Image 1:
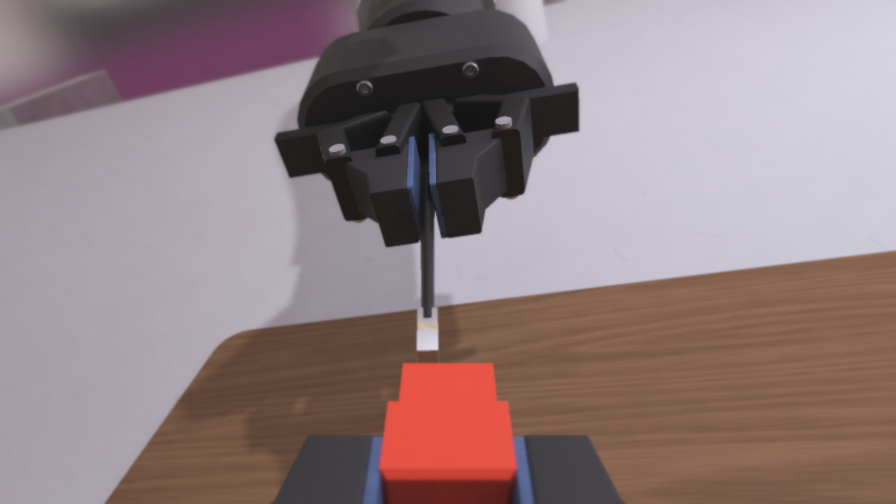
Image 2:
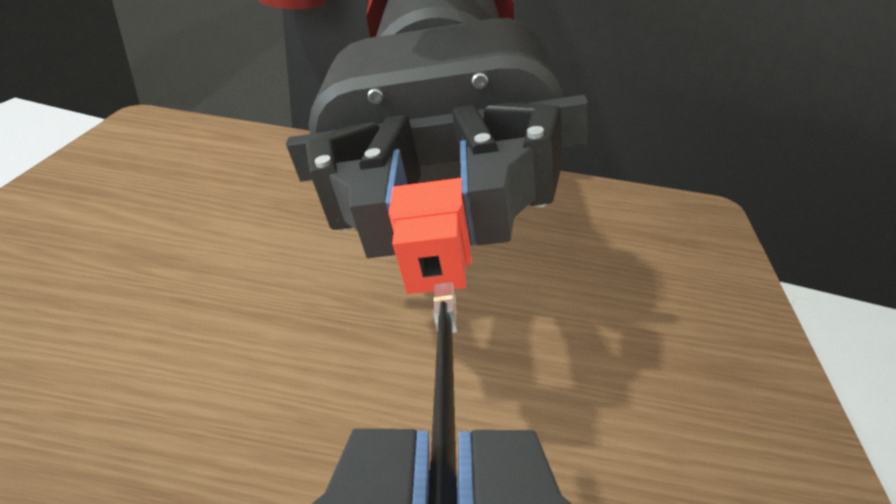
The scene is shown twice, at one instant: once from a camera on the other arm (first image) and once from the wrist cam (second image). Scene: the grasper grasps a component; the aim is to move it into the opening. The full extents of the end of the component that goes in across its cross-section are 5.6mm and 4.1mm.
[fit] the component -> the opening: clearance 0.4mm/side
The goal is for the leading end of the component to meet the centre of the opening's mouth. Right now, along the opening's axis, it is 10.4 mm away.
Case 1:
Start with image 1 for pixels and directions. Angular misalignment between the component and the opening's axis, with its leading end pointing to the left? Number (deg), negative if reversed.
-2
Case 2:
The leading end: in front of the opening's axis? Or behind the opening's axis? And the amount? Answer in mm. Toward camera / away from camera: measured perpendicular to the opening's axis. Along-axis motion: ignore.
In front, 0.4 mm
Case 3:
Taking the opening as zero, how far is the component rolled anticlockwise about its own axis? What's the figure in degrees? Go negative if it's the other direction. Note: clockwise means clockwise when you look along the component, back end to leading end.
0
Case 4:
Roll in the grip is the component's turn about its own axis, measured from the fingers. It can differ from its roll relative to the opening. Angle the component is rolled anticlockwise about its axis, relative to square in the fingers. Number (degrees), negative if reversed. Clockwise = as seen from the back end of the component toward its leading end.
10
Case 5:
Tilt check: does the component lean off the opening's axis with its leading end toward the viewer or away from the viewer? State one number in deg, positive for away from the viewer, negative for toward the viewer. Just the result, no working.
10
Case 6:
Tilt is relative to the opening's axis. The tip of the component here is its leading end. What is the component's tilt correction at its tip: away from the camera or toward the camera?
The tip needs 10° toward the camera.
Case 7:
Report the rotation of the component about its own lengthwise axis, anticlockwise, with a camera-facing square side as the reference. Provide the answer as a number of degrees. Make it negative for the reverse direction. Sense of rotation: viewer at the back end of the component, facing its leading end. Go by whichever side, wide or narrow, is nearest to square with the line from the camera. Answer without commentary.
-1
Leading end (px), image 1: (427, 359)
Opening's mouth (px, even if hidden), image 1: (447, 399)
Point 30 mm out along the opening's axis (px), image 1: (447, 304)
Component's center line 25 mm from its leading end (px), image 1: (427, 274)
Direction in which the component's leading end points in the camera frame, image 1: [0.03, 0.63, -0.78]
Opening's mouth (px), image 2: (430, 266)
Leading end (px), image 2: (445, 292)
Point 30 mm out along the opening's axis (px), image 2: (426, 362)
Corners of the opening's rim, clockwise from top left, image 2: (418, 258), (438, 255), (442, 275), (423, 277)
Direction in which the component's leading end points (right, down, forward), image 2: [0.00, -0.50, 0.87]
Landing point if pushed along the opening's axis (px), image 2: (446, 263)
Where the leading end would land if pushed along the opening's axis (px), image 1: (425, 397)
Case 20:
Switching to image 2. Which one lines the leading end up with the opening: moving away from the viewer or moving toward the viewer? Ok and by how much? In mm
Away, 1.3 mm
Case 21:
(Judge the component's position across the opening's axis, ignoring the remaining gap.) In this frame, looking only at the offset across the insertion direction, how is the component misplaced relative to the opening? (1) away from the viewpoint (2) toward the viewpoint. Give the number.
2
